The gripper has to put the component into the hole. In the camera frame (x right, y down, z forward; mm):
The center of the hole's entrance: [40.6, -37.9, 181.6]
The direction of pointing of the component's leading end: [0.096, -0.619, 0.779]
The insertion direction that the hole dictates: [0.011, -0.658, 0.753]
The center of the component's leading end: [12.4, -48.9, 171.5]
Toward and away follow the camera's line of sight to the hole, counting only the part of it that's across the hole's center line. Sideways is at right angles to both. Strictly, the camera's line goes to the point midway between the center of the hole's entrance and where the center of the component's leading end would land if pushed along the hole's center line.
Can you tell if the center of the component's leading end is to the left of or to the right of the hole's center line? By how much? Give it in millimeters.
22.8 mm left

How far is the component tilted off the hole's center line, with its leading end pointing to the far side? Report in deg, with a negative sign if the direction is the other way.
+4

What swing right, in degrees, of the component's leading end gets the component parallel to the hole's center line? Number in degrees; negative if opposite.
-4

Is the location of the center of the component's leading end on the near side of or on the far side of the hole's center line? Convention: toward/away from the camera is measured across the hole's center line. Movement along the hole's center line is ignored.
Near side
